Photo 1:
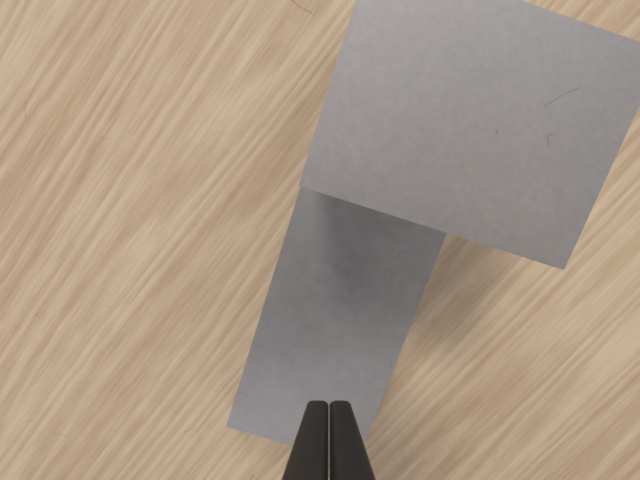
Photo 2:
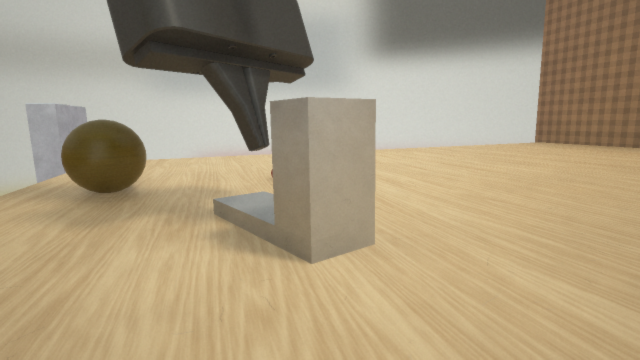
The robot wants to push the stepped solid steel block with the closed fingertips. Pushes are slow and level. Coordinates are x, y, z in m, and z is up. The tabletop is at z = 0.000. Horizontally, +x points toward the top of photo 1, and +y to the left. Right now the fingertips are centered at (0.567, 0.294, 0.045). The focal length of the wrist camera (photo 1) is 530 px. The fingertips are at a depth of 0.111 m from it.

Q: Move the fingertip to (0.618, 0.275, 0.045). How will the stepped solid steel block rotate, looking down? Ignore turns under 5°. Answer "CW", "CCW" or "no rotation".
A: no rotation

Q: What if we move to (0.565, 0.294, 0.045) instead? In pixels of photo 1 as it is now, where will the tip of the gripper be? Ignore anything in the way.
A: (328, 423)

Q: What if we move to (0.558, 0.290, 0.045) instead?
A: (345, 453)

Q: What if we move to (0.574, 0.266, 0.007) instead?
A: (429, 314)
